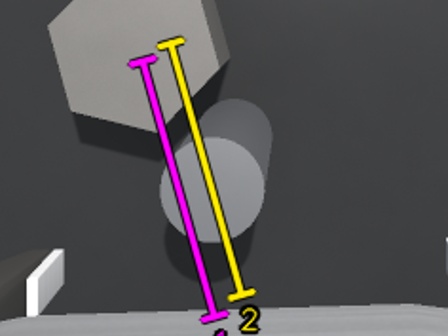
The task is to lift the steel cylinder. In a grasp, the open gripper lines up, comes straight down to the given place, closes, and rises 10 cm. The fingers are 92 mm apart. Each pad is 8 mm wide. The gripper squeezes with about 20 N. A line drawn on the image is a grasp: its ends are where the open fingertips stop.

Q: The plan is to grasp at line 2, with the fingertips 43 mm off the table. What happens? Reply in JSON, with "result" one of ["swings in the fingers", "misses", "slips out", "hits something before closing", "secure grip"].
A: {"result": "secure grip"}
